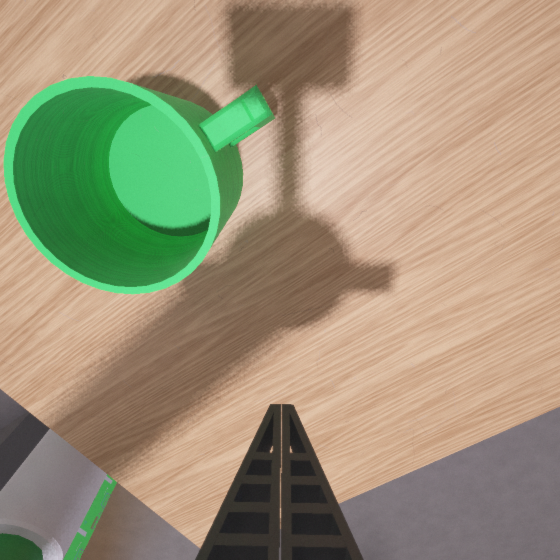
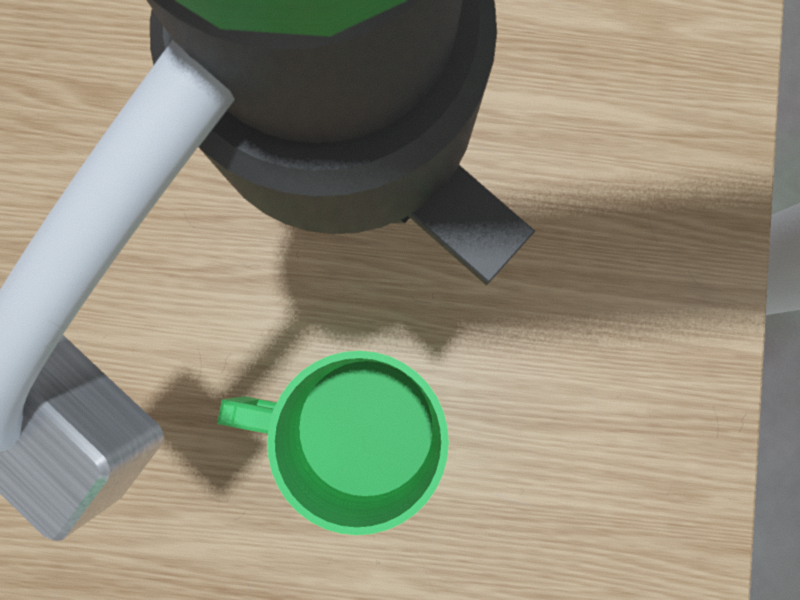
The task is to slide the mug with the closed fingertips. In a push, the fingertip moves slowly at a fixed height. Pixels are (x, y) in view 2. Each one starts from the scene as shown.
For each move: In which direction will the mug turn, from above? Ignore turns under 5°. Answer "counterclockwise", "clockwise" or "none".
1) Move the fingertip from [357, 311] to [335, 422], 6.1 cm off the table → counterclockwise
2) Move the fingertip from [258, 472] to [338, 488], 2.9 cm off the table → counterclockwise
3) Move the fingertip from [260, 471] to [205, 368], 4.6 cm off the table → clockwise
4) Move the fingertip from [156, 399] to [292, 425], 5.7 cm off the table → none
